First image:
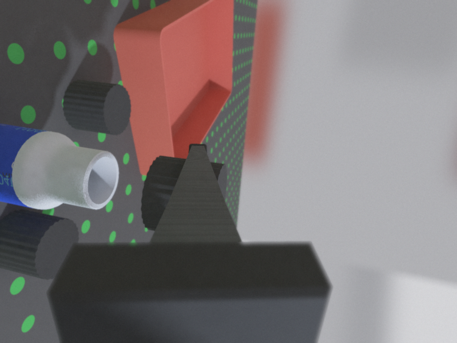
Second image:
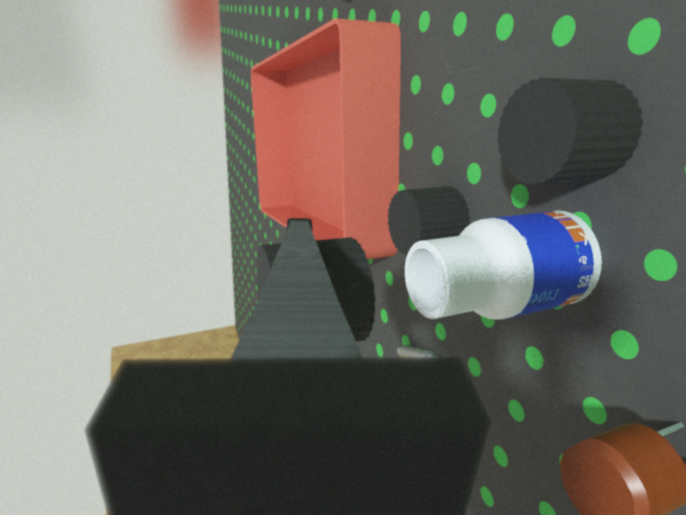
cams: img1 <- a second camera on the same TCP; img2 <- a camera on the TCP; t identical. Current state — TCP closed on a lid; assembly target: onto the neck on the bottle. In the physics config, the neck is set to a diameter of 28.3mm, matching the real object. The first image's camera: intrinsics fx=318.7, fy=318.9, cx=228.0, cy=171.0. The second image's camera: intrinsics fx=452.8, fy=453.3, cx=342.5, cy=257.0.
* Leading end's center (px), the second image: (354, 288)
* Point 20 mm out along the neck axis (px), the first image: (141, 187)
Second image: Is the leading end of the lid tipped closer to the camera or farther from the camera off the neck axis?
Closer
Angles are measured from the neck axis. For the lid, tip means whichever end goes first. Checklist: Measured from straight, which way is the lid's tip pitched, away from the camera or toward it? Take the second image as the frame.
The tip is pitched 3° toward the camera.
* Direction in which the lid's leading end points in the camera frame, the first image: [-0.98, -0.13, 0.13]
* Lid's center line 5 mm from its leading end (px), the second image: (340, 290)
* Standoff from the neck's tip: 27.7 mm
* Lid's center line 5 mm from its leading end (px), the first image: (167, 194)
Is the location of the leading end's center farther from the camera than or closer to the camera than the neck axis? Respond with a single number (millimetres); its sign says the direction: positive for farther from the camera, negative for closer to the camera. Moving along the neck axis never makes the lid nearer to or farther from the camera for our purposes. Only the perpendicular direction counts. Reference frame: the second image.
-0.7
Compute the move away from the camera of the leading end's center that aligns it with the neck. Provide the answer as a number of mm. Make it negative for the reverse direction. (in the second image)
+0.7
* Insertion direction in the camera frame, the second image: [0.92, -0.13, 0.37]
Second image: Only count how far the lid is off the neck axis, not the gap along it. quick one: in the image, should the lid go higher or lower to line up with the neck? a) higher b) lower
b
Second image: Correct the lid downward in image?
Yes
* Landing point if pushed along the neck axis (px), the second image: (424, 277)
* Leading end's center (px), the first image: (156, 192)
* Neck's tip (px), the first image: (103, 180)
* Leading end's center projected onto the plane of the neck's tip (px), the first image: (103, 182)
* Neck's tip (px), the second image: (424, 280)
